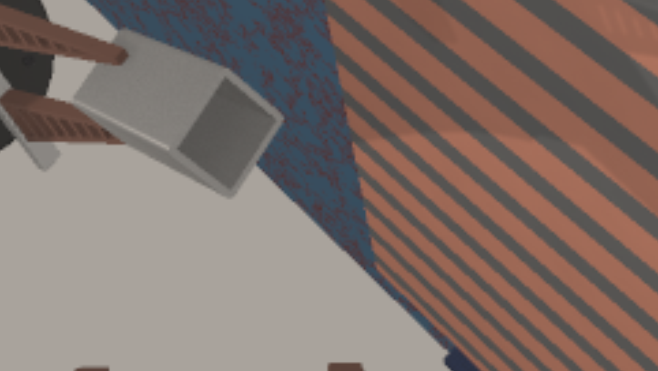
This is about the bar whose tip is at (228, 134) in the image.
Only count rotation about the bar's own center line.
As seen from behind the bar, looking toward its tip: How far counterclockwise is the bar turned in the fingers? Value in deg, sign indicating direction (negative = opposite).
-16
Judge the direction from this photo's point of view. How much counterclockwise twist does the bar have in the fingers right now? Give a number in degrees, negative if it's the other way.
16
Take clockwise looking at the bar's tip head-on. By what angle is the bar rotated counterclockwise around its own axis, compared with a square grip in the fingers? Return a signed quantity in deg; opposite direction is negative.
16
